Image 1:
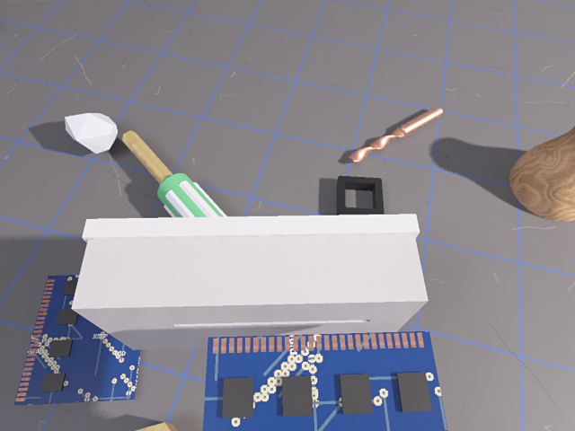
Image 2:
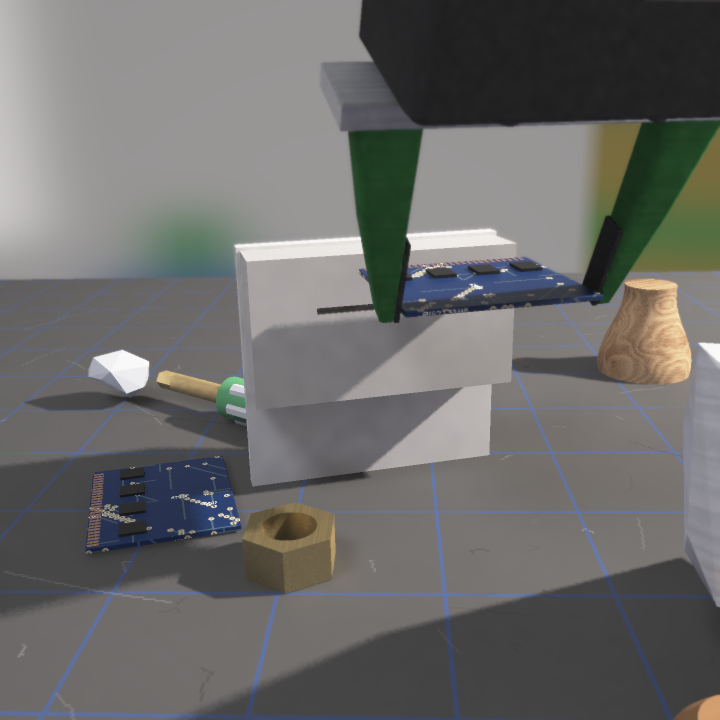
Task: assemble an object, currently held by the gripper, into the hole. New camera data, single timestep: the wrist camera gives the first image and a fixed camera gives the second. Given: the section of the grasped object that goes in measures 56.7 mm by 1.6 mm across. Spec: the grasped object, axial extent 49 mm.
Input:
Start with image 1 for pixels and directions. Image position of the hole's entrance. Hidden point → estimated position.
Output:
(272, 323)
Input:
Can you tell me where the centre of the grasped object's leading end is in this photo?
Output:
(319, 334)
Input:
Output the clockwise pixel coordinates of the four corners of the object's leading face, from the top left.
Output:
(211, 337), (426, 331), (424, 332), (212, 338)
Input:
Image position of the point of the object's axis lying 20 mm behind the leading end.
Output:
(325, 421)
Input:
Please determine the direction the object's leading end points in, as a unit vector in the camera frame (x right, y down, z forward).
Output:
[-0.03, -0.89, 0.46]
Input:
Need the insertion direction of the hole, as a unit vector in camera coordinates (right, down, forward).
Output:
[-0.03, -0.87, 0.50]
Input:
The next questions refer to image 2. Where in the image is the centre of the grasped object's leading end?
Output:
(444, 265)
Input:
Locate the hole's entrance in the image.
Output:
(402, 304)
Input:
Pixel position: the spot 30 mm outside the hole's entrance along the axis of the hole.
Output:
(432, 328)
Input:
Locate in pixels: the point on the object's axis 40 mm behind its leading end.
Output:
(494, 297)
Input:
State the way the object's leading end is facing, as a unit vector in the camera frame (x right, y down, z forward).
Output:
[-0.25, -0.33, 0.91]
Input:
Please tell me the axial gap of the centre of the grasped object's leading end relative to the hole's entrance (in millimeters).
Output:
6.9 mm
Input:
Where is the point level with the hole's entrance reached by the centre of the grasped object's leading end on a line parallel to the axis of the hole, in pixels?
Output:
(436, 261)
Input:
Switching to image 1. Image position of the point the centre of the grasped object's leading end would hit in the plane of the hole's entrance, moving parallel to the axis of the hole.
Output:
(317, 308)
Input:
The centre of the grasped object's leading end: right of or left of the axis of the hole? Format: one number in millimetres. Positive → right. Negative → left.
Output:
12.7
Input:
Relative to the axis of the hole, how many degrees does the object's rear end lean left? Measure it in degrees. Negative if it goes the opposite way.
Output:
0
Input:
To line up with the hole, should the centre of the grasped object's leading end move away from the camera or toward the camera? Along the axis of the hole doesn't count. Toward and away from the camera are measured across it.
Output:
Away
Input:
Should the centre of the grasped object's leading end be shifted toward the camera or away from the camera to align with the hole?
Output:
Away
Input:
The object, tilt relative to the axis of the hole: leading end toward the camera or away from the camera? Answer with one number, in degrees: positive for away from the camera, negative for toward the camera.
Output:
-2
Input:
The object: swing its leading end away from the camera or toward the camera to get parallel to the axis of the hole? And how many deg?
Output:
Away, 2°
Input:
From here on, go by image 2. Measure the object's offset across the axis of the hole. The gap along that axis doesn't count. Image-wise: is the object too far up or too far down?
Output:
Too far up
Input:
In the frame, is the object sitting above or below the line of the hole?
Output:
Above
